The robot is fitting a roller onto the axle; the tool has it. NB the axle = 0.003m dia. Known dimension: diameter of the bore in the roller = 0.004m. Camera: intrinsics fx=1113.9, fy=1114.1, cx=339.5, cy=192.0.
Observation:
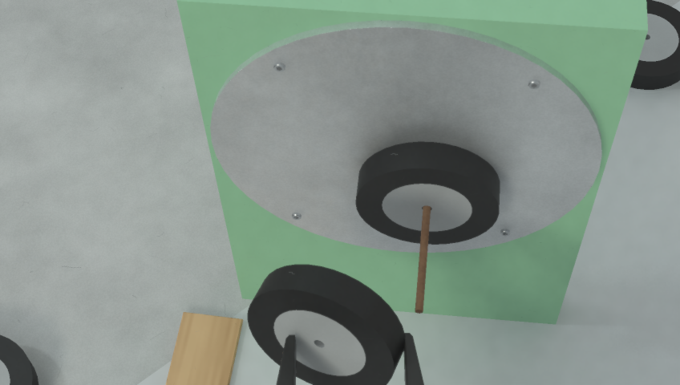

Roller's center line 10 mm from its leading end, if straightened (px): (329, 342)
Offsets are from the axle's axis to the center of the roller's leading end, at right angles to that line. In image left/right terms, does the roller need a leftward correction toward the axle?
No
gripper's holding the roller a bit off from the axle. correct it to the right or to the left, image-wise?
to the right
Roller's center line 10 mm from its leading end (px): (322, 338)
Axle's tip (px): (419, 311)
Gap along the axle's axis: 10 mm
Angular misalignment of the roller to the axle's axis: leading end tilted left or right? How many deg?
Right, 16.3°
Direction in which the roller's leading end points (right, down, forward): [0.38, -0.68, 0.63]
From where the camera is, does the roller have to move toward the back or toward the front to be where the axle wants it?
back
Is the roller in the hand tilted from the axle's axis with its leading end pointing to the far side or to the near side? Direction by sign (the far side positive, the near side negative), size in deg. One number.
10.0
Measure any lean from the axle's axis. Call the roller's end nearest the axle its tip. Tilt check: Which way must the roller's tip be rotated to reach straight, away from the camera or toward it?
The tip must be rotated 10.0° toward the camera.
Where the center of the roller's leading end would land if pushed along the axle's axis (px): (335, 293)
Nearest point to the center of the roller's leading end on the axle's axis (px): (417, 335)
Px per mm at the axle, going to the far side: 1.2
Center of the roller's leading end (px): (332, 316)
